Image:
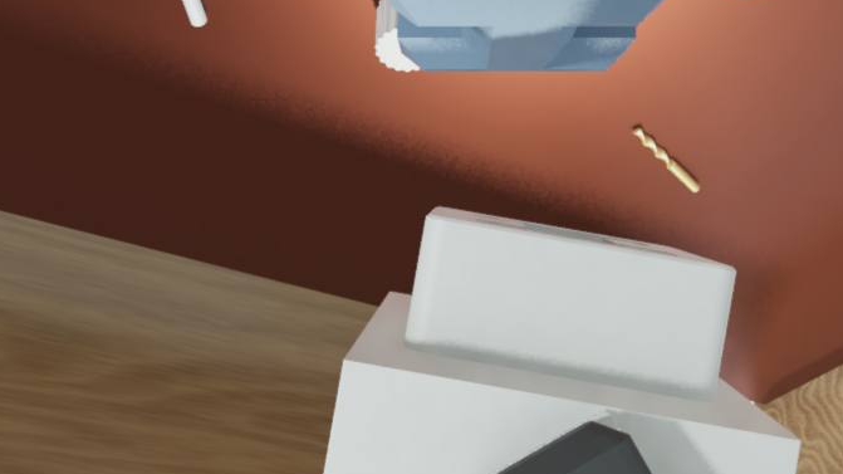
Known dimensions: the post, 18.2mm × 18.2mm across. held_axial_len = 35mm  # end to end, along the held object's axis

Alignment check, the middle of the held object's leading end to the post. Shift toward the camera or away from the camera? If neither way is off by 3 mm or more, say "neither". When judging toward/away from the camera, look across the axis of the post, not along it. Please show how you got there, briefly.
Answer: Leading end at (566, 232), post at (520, 49)
Gap along the axis ≈ 11.6 mm
Pushed straight on, it lands at (564, 117)
Its miss has a component of 66.5 px away from the camera
Scale that way ≈ 2.34 px/mm
Offset = 66.5 / 2.34 = 28.4 mm
Answer: toward
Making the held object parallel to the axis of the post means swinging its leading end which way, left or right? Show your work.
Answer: Leading end at (566, 232)
20 mm back along its center line: (532, 431)
If it were straight, that would be at (569, 439)
The difference has a component of 37.1 px left
At about 10.22 px/mm, that's 37.1 / 10.22 = 3.6 mm
Its rear end leans asin(3.6 / 20) = 10° that way, so its leading end points right
Answer: left
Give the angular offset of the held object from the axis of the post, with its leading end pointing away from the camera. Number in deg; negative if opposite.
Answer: -5
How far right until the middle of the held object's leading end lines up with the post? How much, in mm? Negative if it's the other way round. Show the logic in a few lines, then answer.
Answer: Leading end at (566, 232), post at (520, 49)
Gap along the axis ≈ 11.6 mm
Pushed straight on, it lands at (564, 117)
Its miss has a component of 42.1 px right
Scale that way ≈ 11.65 px/mm
Offset = 42.1 / 11.65 = 3.6 mm
Answer: -3.6
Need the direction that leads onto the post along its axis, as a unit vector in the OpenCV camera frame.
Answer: [0.00, -0.99, 0.12]
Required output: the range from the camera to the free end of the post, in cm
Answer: 6.8 cm
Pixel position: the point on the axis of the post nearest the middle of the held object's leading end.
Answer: (522, 212)
